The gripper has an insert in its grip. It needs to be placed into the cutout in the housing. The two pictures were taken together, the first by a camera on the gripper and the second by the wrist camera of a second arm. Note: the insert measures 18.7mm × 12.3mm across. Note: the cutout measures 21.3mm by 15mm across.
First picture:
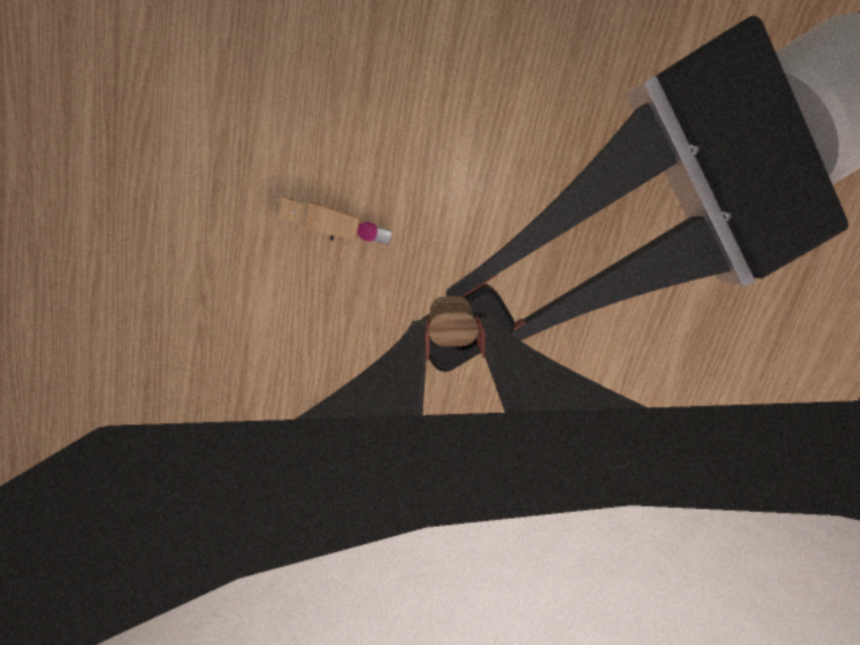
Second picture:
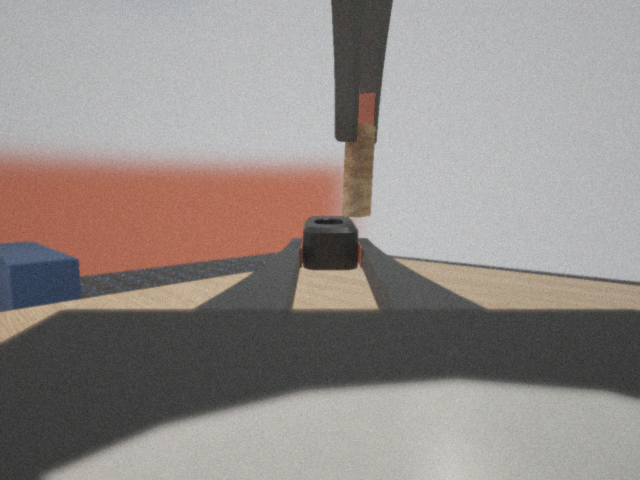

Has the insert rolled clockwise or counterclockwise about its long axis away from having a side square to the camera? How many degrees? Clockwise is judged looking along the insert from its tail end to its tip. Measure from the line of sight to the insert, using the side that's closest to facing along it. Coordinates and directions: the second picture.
Clockwise, 24 deg
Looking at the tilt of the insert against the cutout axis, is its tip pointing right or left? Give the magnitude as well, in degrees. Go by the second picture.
Left, 2 deg
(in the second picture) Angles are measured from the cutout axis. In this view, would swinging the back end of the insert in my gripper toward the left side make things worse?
No
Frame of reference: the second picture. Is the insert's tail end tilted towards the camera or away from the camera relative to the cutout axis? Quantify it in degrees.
Away, 1 deg
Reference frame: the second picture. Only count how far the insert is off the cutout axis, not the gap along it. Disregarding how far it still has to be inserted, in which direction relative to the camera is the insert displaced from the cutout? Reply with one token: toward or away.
away
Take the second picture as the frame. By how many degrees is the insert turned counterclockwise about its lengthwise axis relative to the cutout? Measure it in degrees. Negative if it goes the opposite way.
-30
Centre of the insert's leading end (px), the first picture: (450, 309)
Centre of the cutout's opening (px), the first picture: (468, 331)
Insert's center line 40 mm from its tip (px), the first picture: (452, 327)
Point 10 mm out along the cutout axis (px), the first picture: (470, 336)
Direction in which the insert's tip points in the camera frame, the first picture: [0.01, -0.20, 0.98]
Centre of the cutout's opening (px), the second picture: (329, 221)
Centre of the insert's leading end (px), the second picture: (356, 215)
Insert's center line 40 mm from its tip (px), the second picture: (360, 136)
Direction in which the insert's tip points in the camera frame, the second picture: [-0.03, 0.98, 0.18]
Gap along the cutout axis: 3 mm
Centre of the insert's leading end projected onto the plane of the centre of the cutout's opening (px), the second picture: (356, 220)
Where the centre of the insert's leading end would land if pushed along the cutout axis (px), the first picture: (449, 308)
